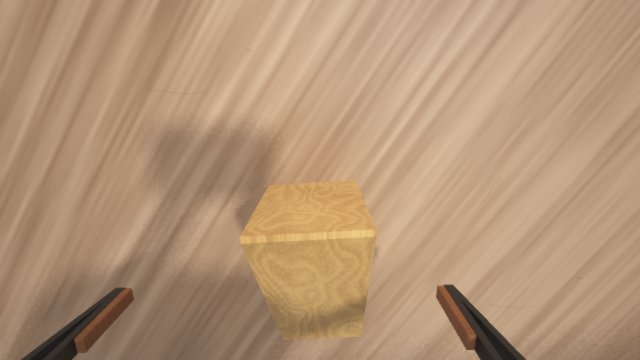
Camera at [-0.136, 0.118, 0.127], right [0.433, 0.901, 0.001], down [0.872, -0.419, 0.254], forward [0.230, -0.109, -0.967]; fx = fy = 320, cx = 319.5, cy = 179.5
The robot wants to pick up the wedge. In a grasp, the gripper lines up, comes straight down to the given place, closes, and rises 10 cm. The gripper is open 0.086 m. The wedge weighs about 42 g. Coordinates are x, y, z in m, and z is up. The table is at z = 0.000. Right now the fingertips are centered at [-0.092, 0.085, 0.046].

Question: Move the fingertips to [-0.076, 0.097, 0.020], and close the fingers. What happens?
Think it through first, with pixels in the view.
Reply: Open fingertips: [225, 271] and [456, 269]
Their height above the table: 0.020 m
Way in: clear.
The fingers overlap it by 0.014 m from their tips.
Width at the pads: 0.035 m
Once gripped, the pads press on it head-on.
Weight: about 42 g
Center of mass: [315, 260], 0.003 m horizontally from the middle of where it's gripped
The pads can hold that.
Answer: It's held firmly, and lifts cleanly.

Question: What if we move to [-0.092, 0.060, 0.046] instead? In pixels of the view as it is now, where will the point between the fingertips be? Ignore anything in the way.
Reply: [207, 325]

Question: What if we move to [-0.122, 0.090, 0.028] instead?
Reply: [260, 177]
